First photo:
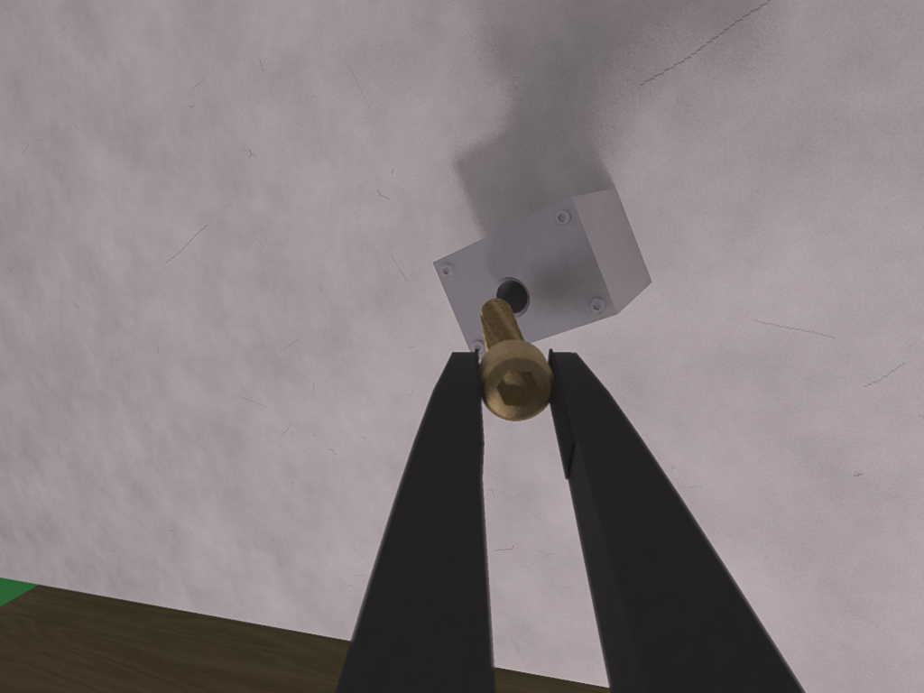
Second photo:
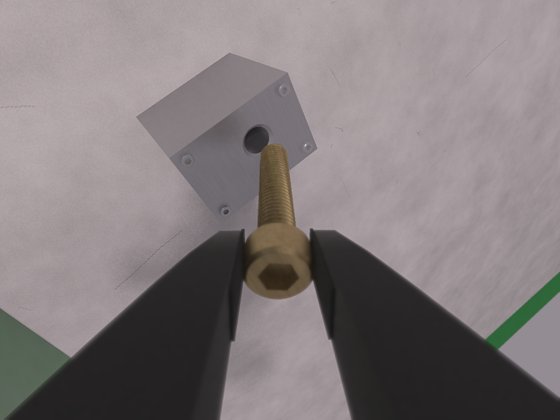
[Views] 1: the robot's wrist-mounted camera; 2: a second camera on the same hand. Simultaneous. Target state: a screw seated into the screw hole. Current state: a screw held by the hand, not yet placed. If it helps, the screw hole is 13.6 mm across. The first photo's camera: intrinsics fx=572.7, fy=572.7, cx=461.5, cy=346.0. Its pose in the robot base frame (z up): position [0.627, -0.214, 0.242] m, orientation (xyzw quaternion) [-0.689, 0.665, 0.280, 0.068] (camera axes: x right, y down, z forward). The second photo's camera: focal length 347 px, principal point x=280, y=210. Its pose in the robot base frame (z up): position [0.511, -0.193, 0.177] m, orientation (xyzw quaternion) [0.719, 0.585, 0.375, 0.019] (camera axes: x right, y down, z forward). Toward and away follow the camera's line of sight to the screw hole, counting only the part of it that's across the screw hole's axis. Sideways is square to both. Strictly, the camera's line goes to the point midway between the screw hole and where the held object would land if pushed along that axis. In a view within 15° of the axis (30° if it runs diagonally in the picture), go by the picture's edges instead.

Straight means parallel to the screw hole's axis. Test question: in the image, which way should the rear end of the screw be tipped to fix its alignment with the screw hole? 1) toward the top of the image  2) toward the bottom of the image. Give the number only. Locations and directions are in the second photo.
1
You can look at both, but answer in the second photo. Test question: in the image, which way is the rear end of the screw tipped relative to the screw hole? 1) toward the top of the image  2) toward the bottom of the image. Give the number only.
2
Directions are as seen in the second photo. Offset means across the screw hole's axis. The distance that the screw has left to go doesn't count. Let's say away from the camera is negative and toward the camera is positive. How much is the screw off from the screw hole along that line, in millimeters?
+3.2 mm
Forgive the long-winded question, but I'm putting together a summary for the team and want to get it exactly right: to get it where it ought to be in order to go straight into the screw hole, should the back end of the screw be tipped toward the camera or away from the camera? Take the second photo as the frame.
Away
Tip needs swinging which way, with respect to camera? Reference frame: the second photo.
Toward the camera.
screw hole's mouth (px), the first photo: x=510, y=298
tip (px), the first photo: x=495, y=313
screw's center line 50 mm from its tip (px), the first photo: x=508, y=357
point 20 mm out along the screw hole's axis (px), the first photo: x=488, y=309
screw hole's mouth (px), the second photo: x=258, y=141
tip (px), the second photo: x=273, y=155
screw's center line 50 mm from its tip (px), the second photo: x=276, y=223
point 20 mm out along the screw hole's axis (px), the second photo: x=280, y=156
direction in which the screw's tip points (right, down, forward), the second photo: [-0.03, -0.55, 0.83]
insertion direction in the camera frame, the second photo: [-0.52, -0.47, 0.72]
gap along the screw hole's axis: 20.2 mm
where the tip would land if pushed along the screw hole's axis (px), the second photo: x=252, y=140
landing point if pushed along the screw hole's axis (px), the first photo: x=517, y=301
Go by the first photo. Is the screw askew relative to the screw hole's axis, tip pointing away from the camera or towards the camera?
away
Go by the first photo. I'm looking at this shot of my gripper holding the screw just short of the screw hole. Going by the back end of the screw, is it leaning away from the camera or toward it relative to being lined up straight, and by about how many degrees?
Toward the camera, 26°
